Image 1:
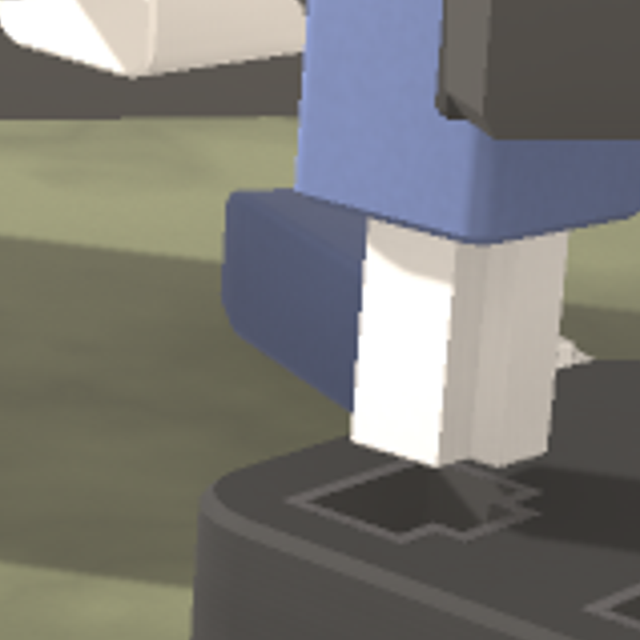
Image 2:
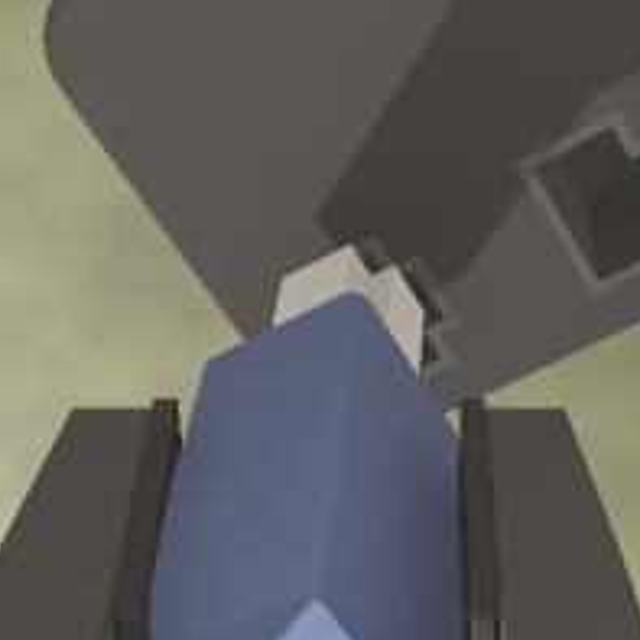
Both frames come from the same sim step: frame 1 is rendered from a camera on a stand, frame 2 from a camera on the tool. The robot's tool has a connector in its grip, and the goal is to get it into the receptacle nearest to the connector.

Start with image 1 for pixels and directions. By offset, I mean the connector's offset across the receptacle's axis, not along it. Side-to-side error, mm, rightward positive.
1.9 mm
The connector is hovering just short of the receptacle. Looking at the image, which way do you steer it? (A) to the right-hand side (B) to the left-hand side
B
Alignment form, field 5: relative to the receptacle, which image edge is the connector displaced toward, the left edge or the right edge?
Right edge
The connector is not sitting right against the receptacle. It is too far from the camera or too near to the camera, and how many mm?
Too far from the camera, by 2.4 mm.
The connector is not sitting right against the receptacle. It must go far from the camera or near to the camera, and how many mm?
Near to the camera, by 2.4 mm.
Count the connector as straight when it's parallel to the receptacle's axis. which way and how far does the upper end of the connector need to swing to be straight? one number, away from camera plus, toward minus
-3.0°
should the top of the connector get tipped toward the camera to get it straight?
yes
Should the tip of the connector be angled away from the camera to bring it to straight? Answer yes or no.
yes
